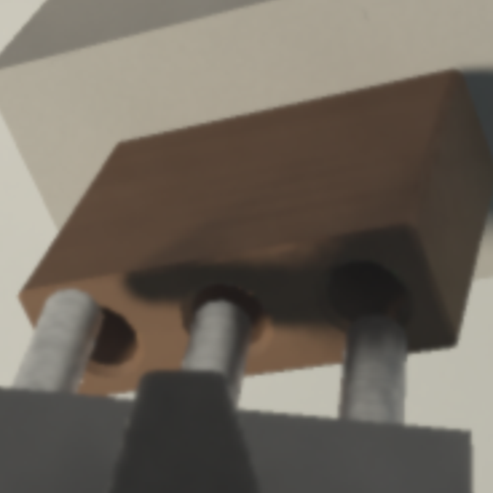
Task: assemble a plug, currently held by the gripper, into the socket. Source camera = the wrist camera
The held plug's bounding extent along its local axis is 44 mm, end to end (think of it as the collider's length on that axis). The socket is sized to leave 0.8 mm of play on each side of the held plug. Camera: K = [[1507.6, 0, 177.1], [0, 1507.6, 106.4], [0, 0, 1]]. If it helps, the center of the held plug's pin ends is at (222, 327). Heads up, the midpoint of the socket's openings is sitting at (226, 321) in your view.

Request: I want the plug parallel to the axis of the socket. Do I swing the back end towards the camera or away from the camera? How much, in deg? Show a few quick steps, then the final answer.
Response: If it were straight, the plug would be seen about 41° from end-on
It's seen about 35° from end-on
Its back end leans 41 - 35 = 6° towards the camera, so its tip points away from the camera
Answer: away, 6°
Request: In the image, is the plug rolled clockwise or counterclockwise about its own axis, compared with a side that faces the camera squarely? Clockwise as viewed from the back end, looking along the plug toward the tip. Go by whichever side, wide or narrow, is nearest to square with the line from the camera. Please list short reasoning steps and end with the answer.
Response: Across its tip, its midline runs from (47, 312) to (404, 342)
Square to the camera, that would run from (48, 285) to (399, 369)
So it's rolled about 10° counterclockwise
Answer: counterclockwise
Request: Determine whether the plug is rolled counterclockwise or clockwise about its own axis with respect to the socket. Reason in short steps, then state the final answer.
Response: Across its tip, its midline runs from (47, 312) to (404, 342)
Matched to the socket, that would run from (62, 366) to (394, 284)
So it's rolled about 22° clockwise
Answer: clockwise
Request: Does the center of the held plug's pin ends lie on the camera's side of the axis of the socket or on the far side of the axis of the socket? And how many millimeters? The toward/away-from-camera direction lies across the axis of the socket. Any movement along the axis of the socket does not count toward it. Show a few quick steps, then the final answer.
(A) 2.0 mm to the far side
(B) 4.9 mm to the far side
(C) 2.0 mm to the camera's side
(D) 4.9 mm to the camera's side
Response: Tip at (222, 327), socket at (226, 321)
Gap along the axis ≈ 3.2 mm
Pushed straight in, it lands at (233, 303)
Its miss has a component of 19.4 px towards the camera
Scale that way ≈ 9.48 px/mm
Offset = 19.4 / 9.48 = 2.0 mm
Answer: C
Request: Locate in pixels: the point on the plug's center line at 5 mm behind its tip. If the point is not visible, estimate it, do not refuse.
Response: (214, 364)
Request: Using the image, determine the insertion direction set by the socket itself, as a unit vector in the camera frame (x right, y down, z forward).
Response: [0.30, -0.48, 0.83]
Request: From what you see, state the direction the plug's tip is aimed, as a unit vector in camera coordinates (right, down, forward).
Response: [0.16, -0.44, 0.89]
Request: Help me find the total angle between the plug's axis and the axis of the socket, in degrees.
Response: 9°
